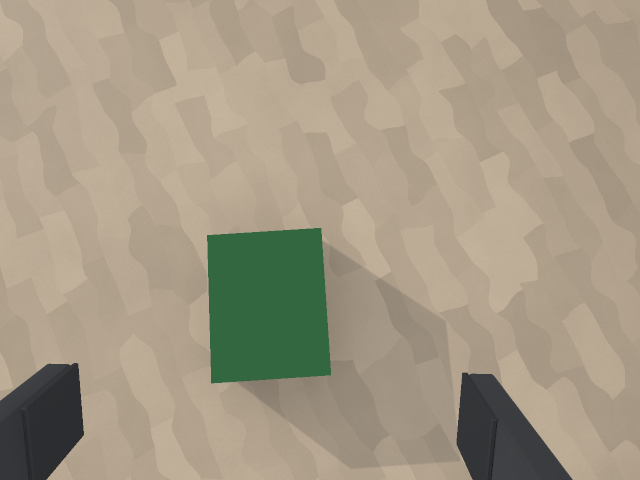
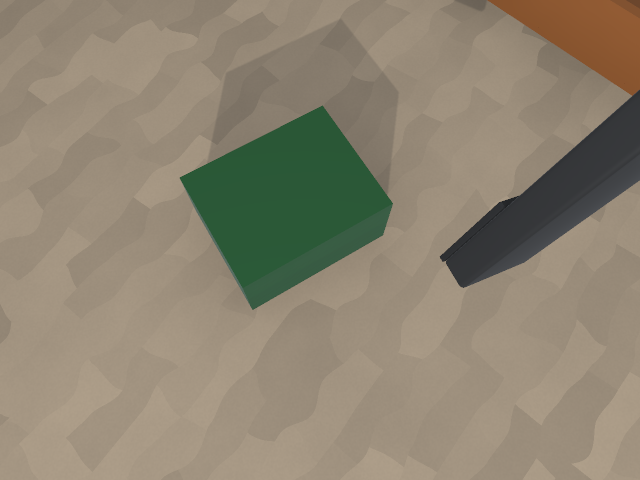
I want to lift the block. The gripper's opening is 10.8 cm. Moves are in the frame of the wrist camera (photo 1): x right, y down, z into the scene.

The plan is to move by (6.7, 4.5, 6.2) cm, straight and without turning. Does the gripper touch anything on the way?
Yes.

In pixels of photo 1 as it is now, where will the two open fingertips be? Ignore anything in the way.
(316, 456) and (574, 462)

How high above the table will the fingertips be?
-0.9 cm
